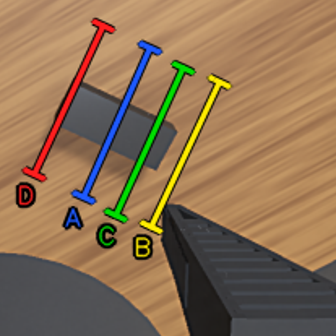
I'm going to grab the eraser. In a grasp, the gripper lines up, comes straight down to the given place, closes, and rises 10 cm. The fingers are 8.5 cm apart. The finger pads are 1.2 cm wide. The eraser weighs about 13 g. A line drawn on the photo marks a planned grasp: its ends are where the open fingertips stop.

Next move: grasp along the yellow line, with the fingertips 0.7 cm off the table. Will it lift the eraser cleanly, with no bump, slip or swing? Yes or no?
No
